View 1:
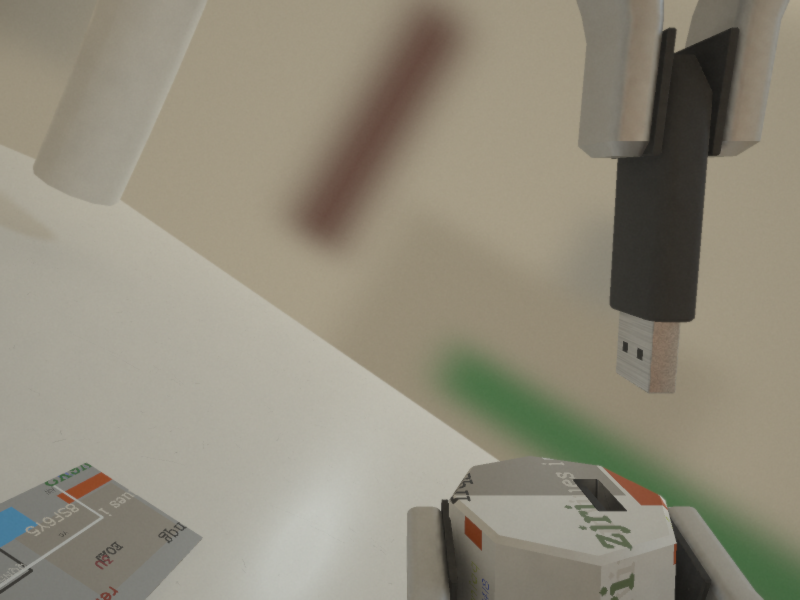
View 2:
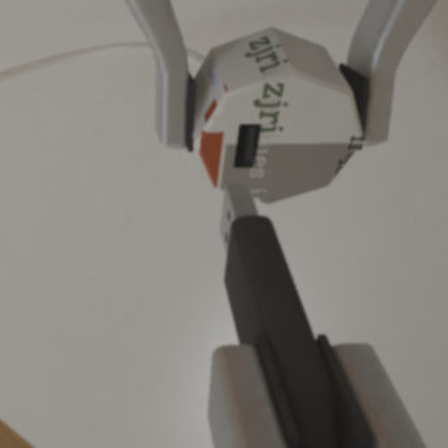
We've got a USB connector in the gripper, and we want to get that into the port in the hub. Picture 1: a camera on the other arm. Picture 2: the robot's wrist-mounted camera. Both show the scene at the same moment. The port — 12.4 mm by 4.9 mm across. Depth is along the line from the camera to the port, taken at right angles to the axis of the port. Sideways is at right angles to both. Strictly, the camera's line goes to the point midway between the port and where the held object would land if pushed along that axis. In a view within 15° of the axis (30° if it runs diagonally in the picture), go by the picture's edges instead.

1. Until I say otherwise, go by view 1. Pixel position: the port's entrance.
(598, 494)
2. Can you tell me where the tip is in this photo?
(643, 382)
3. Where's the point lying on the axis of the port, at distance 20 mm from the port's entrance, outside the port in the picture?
(601, 382)
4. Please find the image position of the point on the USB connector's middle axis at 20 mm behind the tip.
(651, 266)
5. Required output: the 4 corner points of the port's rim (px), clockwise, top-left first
(571, 478), (597, 478), (628, 511), (598, 511)
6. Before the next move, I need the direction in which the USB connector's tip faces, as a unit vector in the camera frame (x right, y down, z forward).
[0.00, 0.99, 0.13]
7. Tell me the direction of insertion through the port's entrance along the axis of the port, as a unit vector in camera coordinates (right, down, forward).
[0.00, 1.00, 0.07]
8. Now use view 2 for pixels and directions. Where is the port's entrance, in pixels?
(247, 146)
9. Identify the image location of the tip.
(233, 207)
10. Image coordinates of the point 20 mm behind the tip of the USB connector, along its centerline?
(256, 284)
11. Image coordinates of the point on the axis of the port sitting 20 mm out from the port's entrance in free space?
(268, 209)
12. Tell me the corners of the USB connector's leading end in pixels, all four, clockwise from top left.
(224, 183), (248, 182), (241, 230), (219, 230)
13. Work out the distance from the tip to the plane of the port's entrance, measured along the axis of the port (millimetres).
20.1
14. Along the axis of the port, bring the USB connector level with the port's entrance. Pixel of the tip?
(216, 143)
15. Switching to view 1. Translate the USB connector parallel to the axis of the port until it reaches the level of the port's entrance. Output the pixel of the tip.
(639, 496)
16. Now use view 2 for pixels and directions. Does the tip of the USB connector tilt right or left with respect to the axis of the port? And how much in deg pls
1° left
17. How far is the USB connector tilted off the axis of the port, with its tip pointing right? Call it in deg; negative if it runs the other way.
-1
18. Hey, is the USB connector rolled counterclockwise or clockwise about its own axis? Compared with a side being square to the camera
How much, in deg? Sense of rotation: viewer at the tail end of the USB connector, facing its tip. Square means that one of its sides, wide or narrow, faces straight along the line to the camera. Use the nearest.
18° clockwise
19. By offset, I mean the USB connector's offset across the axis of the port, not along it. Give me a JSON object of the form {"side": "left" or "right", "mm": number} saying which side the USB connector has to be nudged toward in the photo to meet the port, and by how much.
{"side": "right", "mm": 6.3}
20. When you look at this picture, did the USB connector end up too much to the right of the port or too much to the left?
left
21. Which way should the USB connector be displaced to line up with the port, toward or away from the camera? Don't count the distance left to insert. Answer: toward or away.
away
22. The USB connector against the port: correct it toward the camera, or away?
away
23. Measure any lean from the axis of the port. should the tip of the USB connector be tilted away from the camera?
no
